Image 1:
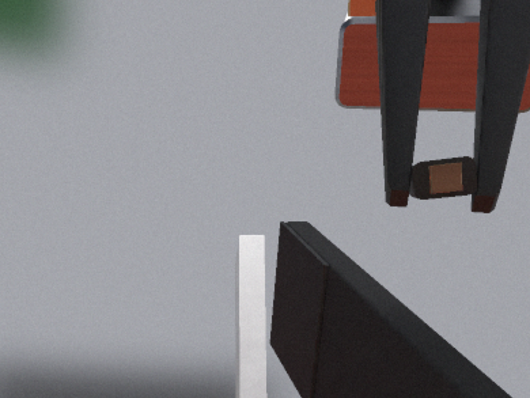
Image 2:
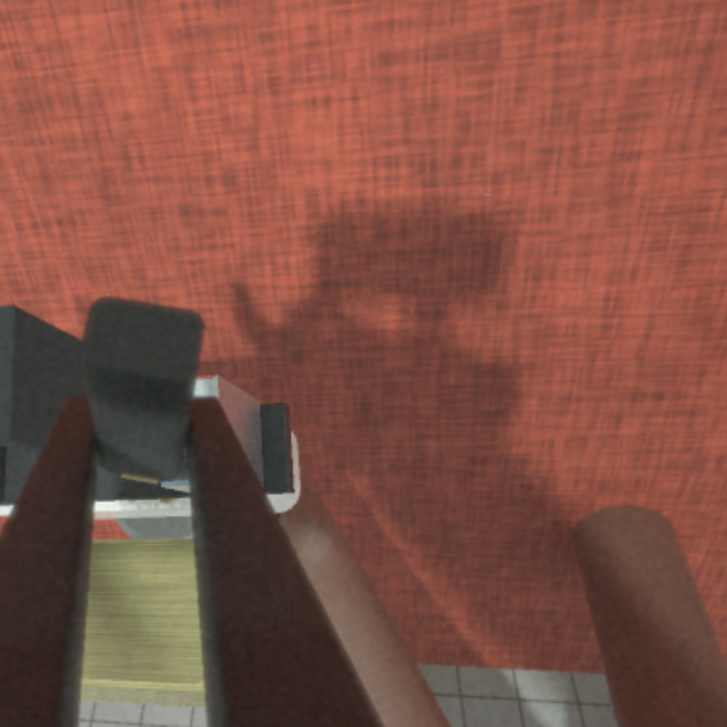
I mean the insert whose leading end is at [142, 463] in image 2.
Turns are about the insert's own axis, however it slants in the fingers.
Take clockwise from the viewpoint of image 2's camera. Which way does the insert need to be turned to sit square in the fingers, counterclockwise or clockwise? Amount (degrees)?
Counterclockwise, 11°
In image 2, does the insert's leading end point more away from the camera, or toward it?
Away
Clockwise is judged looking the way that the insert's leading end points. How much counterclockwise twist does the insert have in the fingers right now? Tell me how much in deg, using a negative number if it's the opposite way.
-11
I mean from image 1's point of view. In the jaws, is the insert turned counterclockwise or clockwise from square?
Counterclockwise
